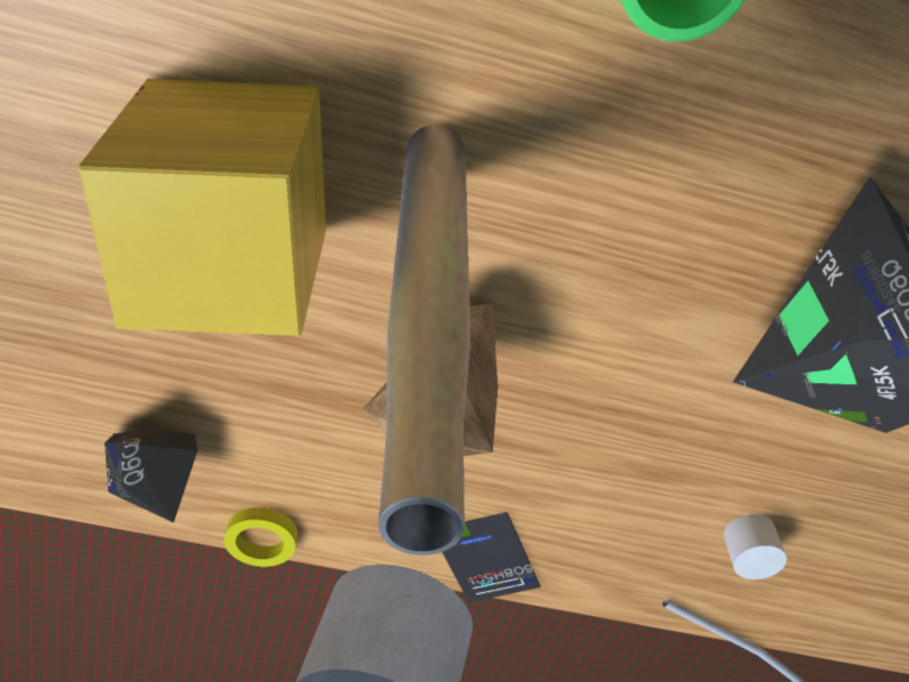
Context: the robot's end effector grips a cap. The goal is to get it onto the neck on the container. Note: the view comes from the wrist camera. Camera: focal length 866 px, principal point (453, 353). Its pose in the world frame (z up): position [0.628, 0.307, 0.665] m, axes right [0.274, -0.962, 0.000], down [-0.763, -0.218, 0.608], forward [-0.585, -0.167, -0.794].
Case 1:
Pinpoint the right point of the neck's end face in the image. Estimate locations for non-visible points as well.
(464, 530)
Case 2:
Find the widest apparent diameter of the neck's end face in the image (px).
86 px
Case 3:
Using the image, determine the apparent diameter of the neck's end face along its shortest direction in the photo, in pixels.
58 px
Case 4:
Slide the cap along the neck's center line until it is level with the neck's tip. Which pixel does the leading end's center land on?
(407, 509)
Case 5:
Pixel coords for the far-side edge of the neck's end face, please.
(419, 556)
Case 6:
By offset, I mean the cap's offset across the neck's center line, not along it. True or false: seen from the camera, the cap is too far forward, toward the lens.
True
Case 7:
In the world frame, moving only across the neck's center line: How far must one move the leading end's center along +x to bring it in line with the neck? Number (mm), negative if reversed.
-3
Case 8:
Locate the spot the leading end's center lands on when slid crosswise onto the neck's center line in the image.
(417, 629)
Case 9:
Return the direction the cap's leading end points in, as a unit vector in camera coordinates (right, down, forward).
[0.21, -0.59, 0.78]
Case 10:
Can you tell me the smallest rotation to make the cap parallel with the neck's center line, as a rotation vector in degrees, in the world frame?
[12, 3, 0]
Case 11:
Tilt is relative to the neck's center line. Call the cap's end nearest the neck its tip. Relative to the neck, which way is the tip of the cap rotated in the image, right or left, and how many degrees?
Right, 12 degrees
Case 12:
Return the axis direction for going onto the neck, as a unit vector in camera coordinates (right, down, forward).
[0.00, -0.61, 0.79]
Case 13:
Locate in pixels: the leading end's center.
(402, 611)
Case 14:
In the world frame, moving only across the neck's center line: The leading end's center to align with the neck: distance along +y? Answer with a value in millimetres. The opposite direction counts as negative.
-3
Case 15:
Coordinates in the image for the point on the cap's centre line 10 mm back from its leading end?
(380, 678)
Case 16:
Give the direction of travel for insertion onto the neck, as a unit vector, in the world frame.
[0.00, 0.00, -1.00]
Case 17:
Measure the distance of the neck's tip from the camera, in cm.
13.2 cm
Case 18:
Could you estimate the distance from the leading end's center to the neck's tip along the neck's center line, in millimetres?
18 mm
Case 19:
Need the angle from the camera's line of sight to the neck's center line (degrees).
49 deg
